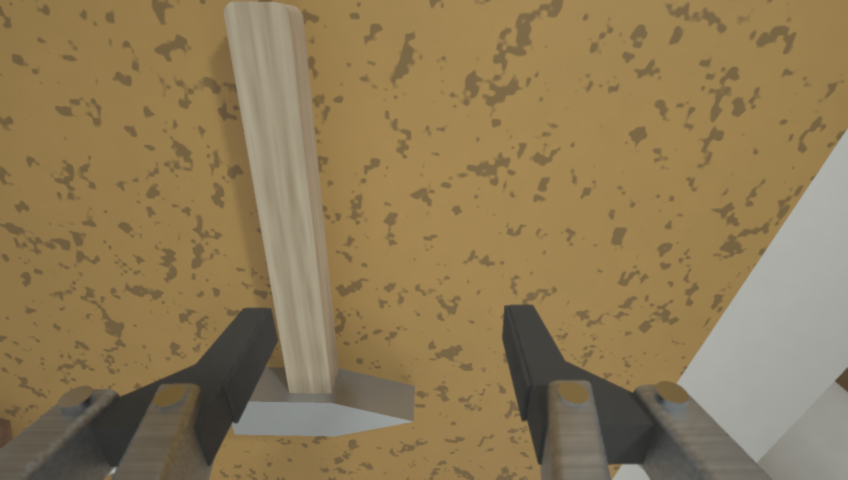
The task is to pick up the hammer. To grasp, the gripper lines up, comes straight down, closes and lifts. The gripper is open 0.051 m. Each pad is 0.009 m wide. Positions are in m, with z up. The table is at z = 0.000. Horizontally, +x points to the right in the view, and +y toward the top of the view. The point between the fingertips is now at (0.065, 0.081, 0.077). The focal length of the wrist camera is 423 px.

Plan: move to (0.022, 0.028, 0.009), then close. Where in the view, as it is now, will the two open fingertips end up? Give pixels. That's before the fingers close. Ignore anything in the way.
(245, 326) and (365, 325)

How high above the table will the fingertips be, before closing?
0.009 m

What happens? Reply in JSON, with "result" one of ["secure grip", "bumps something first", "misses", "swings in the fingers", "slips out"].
{"result": "secure grip"}

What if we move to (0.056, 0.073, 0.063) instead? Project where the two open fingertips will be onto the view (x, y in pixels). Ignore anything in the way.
(261, 318) and (456, 316)

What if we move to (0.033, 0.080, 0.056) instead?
(183, 280) and (371, 278)

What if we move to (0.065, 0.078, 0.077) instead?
(277, 334) and (501, 332)

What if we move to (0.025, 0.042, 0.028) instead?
(227, 328) and (364, 326)

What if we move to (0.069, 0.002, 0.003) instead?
(362, 362) and (472, 361)

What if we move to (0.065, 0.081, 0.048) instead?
(308, 261) and (486, 258)

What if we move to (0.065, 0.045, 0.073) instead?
(300, 423) and (489, 421)
